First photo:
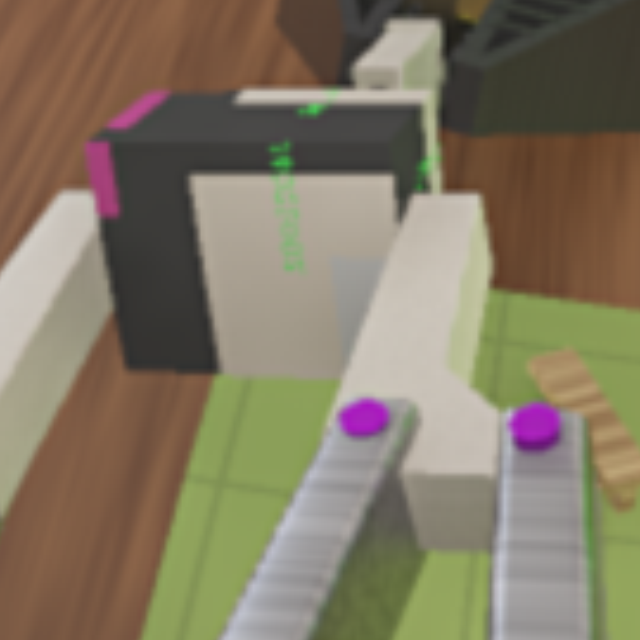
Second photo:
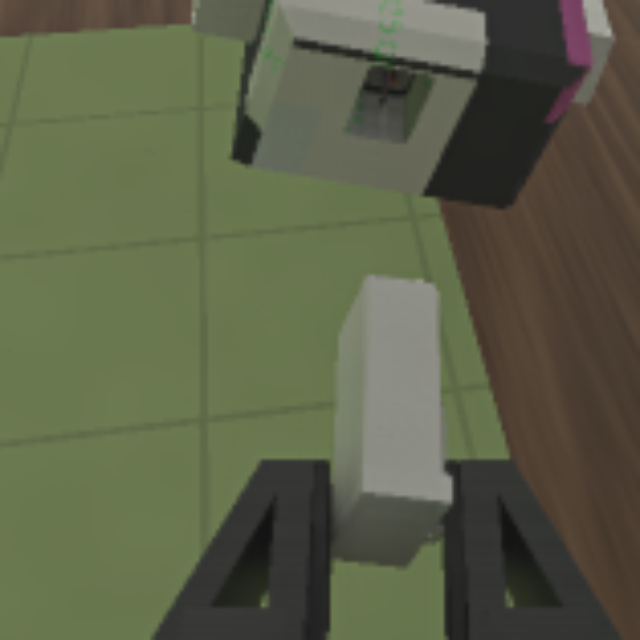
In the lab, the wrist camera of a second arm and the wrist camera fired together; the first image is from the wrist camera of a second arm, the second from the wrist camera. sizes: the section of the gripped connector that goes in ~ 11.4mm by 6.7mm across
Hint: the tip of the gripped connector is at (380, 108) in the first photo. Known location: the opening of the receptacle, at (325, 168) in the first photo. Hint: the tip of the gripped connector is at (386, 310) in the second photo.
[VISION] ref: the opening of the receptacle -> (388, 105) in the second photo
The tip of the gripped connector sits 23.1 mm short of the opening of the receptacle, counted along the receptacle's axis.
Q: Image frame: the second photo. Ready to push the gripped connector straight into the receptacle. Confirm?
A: Yes. It's lined up and straight, so guide it straight in.
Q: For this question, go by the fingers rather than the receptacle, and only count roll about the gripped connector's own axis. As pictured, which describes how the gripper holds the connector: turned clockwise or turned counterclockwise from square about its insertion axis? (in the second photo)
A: It's held turned clockwise from square.
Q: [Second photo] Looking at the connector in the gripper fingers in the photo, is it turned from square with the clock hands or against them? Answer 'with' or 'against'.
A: with
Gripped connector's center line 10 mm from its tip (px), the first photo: (401, 85)
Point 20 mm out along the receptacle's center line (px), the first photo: (373, 113)
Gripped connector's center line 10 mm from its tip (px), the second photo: (386, 420)
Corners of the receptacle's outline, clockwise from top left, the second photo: (370, 64), (437, 76), (406, 145), (342, 134)
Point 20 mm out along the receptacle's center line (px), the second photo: (388, 277)
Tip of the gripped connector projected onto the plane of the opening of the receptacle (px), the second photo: (387, 107)
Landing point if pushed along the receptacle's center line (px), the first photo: (326, 170)
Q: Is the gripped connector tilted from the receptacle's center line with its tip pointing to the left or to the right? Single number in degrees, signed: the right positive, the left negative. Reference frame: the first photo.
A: 0
